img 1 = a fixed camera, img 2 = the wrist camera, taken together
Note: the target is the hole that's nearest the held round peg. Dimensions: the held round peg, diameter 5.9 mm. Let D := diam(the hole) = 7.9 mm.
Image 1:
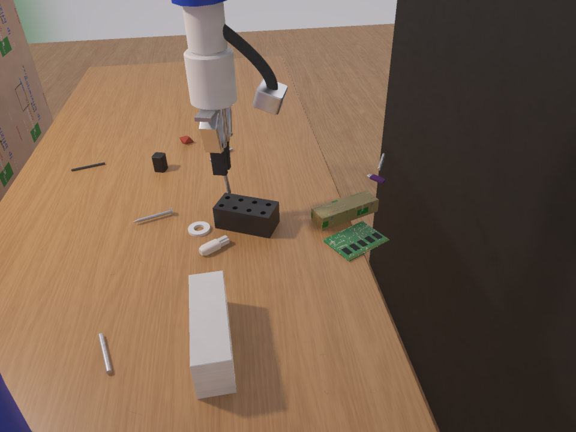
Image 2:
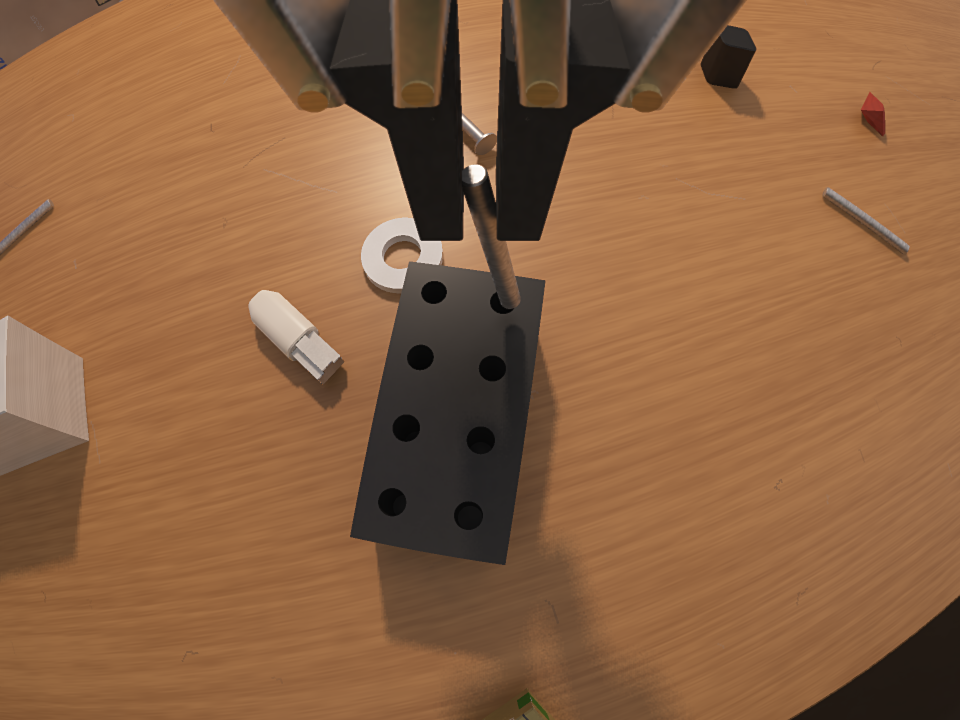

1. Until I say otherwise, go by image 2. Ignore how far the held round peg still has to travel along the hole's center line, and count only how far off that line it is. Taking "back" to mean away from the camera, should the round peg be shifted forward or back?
back

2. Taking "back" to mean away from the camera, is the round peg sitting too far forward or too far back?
too far forward

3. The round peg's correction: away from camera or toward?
Away from the camera.

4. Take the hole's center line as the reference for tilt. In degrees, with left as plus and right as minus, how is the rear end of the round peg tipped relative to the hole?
+10.8°

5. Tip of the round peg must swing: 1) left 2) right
1

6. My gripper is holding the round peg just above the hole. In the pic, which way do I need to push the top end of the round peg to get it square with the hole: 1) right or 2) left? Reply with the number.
1

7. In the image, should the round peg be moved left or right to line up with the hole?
Left

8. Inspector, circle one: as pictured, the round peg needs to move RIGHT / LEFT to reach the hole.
Left

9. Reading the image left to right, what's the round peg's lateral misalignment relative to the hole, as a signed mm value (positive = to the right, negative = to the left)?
+2.2 mm
